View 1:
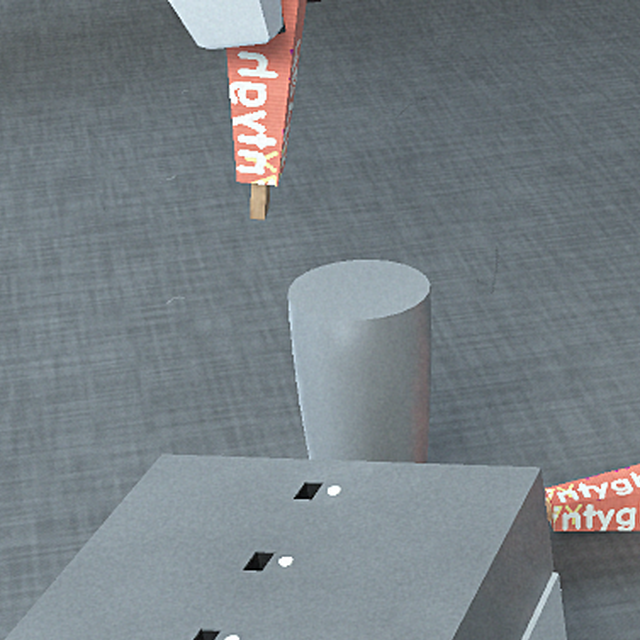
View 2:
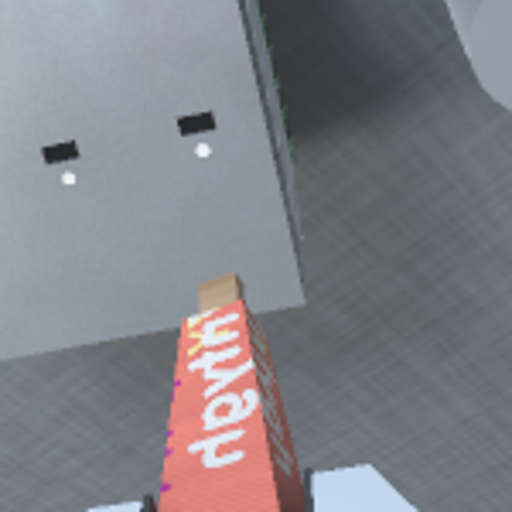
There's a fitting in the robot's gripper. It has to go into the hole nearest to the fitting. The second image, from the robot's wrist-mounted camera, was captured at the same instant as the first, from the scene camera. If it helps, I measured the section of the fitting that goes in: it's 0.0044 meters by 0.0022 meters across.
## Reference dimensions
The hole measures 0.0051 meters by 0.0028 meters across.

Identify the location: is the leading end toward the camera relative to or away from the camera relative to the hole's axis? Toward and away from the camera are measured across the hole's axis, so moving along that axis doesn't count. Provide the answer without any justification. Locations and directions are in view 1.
away

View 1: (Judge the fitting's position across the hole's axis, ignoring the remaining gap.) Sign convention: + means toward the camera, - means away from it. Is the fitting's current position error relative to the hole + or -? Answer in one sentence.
The error is -.

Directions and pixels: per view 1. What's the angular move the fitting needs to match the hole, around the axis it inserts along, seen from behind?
12.7 degrees clockwise

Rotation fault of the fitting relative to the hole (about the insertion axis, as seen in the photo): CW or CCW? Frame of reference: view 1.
CCW

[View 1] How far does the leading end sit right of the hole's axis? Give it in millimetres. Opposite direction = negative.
0

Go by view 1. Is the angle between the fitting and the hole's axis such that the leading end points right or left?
left

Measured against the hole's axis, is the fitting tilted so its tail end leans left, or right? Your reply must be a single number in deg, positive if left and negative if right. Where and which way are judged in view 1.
-11.2

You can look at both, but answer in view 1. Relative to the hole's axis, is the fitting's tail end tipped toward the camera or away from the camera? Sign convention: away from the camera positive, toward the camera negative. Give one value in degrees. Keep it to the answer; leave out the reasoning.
-5.2

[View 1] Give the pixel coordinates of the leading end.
[259, 213]

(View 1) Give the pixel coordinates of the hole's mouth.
[308, 490]

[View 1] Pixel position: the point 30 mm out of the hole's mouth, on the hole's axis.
[276, 319]

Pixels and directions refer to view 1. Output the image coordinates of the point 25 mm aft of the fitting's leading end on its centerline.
[264, 55]

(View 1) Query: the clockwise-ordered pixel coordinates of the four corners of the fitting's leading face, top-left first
[254, 206], [269, 208], [264, 220], [250, 219]

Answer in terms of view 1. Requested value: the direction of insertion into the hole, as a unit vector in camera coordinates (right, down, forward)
[0.15, 0.88, 0.44]

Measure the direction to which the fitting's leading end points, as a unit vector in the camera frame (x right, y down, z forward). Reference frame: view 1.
[-0.05, 0.86, 0.51]

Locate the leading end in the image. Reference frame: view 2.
[220, 283]

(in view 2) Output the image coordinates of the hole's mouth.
[196, 124]

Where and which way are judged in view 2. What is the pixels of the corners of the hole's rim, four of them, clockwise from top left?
[177, 119], [211, 112], [215, 129], [182, 135]

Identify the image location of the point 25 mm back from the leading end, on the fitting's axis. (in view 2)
[234, 472]

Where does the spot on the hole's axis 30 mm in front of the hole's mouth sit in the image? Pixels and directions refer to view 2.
[191, 229]

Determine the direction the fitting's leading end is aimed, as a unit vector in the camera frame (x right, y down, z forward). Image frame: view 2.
[-0.06, -0.75, 0.65]

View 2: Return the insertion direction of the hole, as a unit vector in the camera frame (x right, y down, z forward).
[-0.01, -0.60, 0.80]

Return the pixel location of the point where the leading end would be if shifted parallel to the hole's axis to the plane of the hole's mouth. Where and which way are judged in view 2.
[221, 109]

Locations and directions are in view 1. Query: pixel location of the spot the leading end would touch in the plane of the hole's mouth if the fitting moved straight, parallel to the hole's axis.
[308, 477]

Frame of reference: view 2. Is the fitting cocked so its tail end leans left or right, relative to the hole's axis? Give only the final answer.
right

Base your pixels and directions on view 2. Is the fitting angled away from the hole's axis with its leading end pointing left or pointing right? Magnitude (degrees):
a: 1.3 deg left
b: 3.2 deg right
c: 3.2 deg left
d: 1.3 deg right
c
